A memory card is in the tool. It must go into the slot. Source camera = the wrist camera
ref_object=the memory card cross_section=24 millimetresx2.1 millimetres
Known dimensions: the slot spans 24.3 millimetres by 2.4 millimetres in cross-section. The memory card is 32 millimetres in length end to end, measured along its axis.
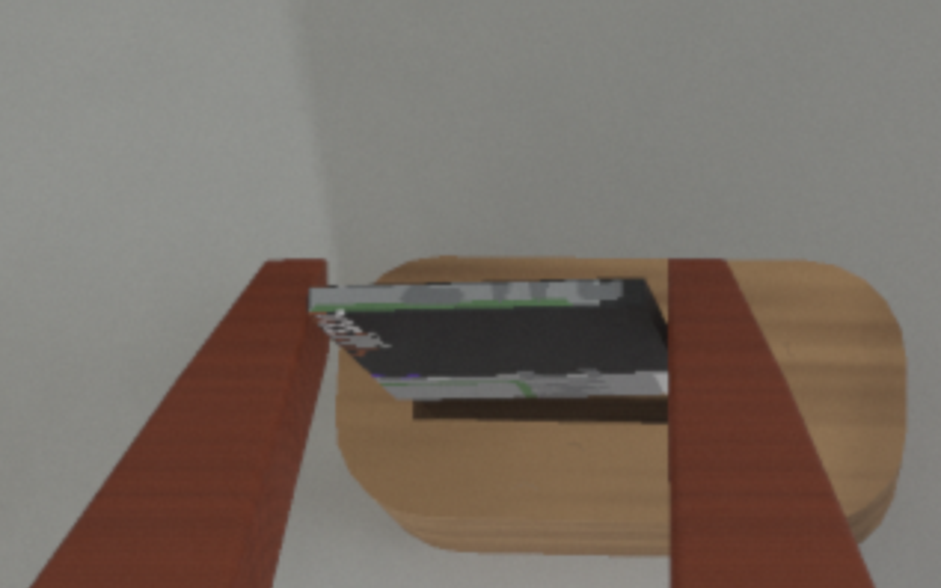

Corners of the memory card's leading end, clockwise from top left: [398, 374], [689, 368], [689, 394], [397, 400]
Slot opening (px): [557, 407]
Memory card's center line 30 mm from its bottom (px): [479, 302]
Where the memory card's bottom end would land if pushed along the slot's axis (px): [549, 398]
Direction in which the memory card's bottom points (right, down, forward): [0.14, 0.35, 0.93]

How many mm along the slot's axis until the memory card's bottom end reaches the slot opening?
Can't tell exactly from nearly end-on: about 0 to 13 mm. A side view would help.
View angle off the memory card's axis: 14 degrees
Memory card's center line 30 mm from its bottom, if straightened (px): [502, 302]
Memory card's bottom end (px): [542, 384]

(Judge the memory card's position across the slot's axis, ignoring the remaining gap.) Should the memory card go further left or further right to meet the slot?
right

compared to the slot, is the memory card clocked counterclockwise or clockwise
counterclockwise

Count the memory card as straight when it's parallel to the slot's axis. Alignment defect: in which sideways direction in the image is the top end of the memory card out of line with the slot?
Left

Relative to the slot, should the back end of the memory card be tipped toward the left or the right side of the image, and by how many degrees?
Toward the right side, 3 degrees
